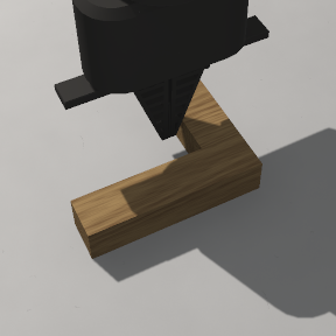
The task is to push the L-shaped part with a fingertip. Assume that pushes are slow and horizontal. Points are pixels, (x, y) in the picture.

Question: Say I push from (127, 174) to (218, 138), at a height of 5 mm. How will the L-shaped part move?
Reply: It slides along with almost no turn.
